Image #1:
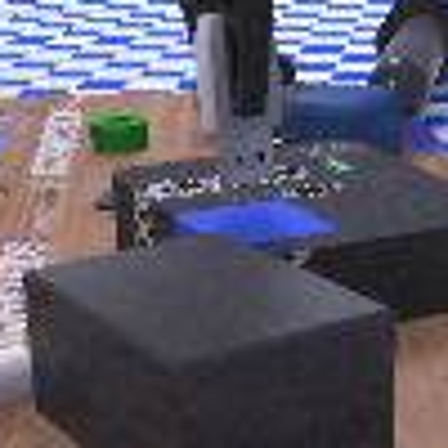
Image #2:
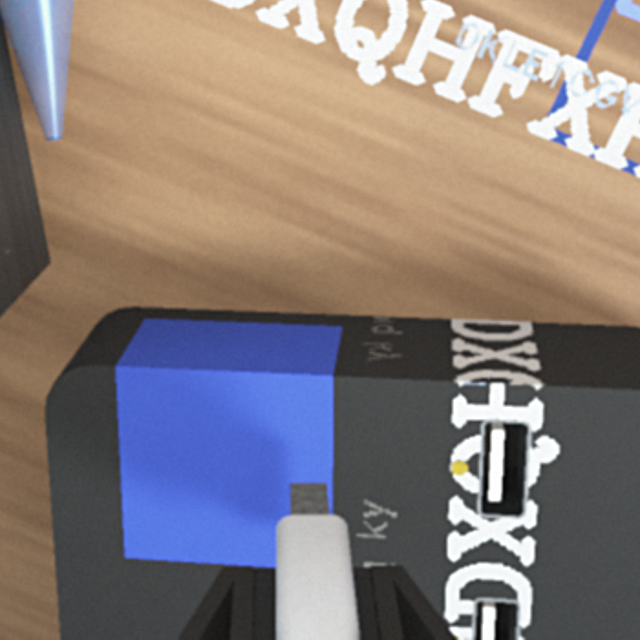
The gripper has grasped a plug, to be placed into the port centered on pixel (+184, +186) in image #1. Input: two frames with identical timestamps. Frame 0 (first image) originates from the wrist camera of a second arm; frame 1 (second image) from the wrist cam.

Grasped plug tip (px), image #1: (247, 183)
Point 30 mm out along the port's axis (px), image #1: (178, 58)
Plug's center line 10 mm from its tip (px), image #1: (243, 137)
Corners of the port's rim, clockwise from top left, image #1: (155, 187), (204, 181), (213, 185), (163, 193)
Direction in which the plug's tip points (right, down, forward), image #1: [0.09, 0.94, 0.33]
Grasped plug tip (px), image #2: (308, 525)
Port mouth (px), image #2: (504, 469)
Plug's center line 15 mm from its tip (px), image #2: (312, 598)
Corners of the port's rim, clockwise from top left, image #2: (484, 421), (528, 423), (523, 516), (480, 514)
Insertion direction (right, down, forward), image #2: [0.12, -0.28, 0.95]
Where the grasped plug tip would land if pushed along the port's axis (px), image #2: (313, 501)
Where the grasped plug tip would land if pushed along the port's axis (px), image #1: (248, 207)
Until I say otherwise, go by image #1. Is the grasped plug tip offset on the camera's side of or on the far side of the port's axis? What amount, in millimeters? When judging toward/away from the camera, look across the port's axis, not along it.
19 mm to the camera's side
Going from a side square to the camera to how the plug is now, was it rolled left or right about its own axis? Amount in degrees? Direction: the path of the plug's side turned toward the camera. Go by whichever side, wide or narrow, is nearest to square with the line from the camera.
Hard to tell from this view: probably between 10.0° right and 49.0° right. I'd look again from closer, or from another side.
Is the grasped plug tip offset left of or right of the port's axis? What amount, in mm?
15 mm right
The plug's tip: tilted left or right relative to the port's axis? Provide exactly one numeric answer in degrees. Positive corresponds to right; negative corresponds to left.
3.8
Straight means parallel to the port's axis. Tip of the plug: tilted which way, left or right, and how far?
3.8° to the right
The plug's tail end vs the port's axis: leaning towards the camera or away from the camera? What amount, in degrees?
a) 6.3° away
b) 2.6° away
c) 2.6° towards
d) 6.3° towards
a
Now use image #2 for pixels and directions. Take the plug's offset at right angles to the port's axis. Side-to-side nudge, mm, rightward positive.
23 mm
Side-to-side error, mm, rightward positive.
-23 mm
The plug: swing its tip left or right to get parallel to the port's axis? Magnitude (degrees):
7.3° right
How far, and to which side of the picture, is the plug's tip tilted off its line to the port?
7.3° to the left
